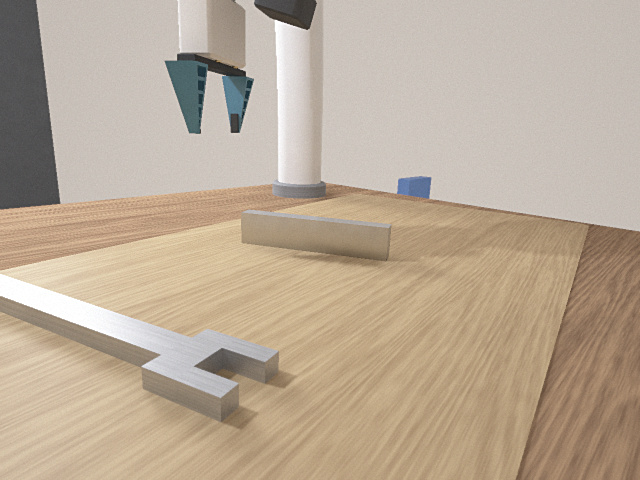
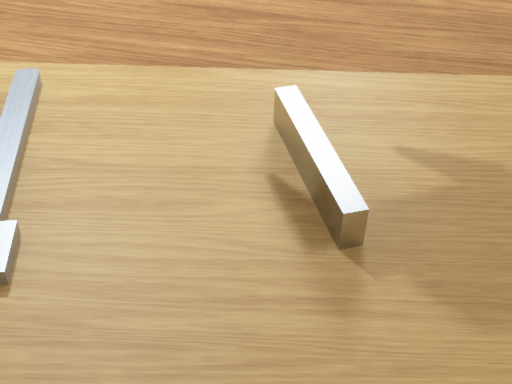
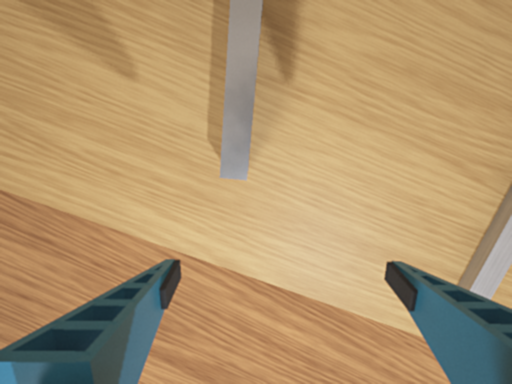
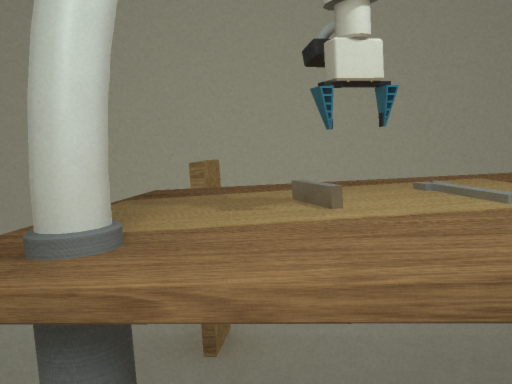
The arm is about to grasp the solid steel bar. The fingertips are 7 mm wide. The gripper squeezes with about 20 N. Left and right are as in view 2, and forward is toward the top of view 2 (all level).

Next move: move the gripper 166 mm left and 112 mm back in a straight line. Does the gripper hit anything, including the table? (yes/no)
no
